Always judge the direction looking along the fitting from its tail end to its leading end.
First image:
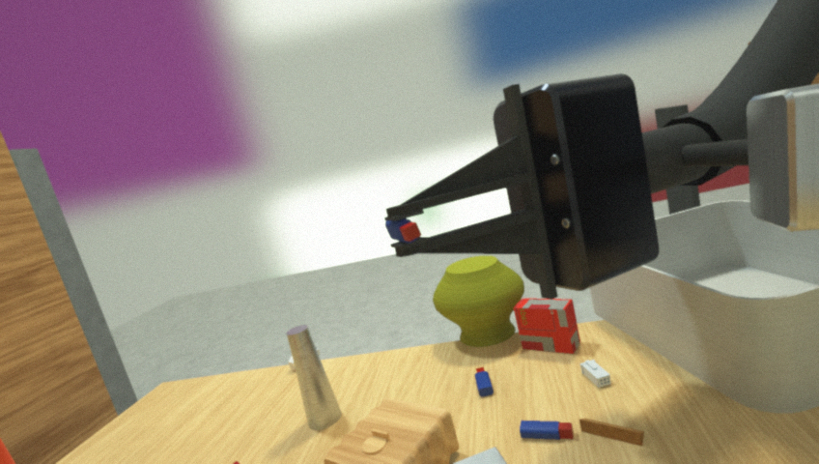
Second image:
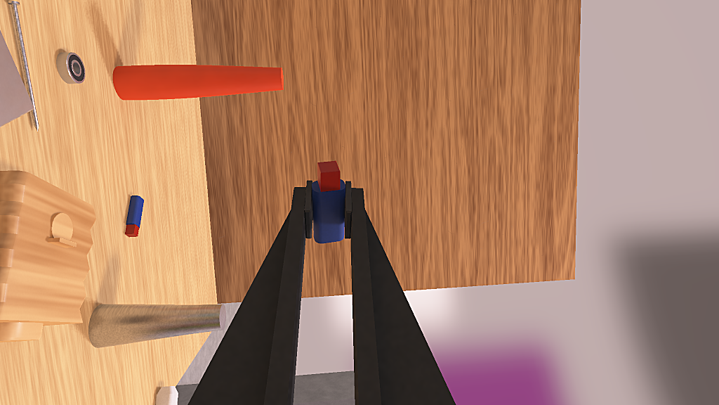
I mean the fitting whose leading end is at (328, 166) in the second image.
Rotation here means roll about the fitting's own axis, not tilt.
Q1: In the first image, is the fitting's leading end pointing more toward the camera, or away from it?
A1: toward
